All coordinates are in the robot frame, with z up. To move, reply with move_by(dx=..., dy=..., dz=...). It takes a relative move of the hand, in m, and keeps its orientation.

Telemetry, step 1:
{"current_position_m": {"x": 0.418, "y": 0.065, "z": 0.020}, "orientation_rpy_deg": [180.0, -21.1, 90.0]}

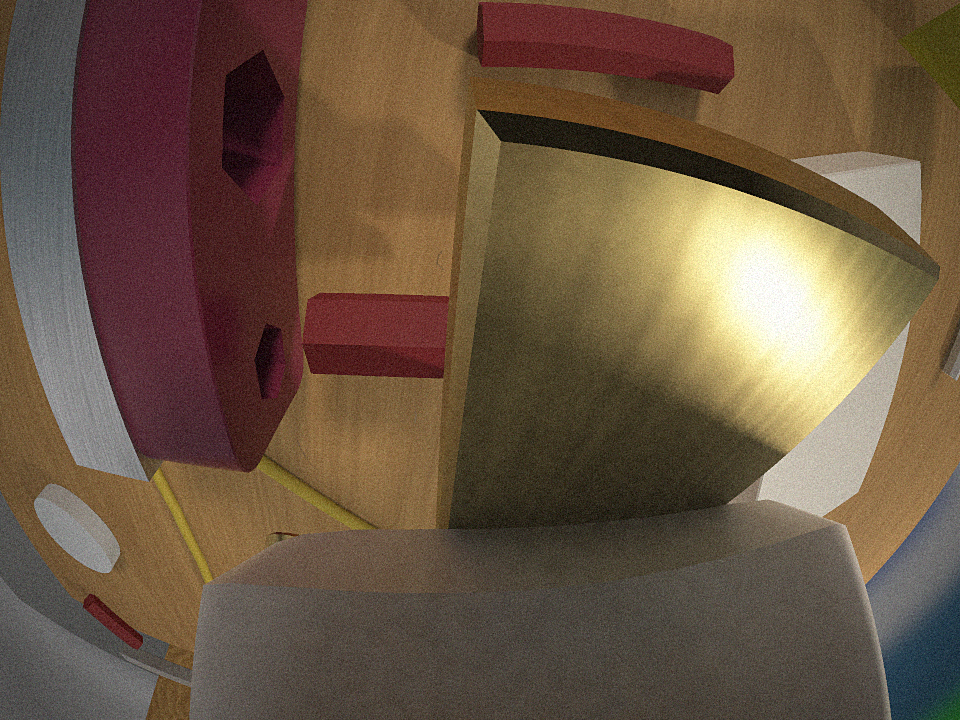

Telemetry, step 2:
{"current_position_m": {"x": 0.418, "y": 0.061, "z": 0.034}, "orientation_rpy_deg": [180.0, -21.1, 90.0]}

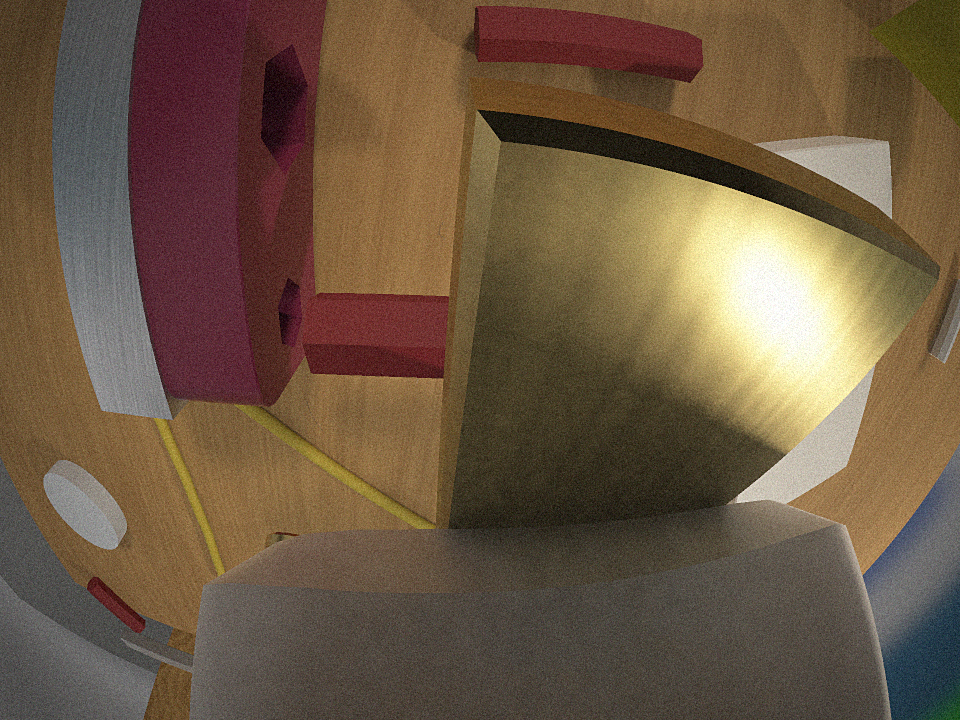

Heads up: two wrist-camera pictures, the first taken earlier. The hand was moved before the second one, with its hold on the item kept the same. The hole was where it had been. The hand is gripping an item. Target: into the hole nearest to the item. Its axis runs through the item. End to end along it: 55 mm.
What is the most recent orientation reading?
[180.0, -21.1, 90.0]
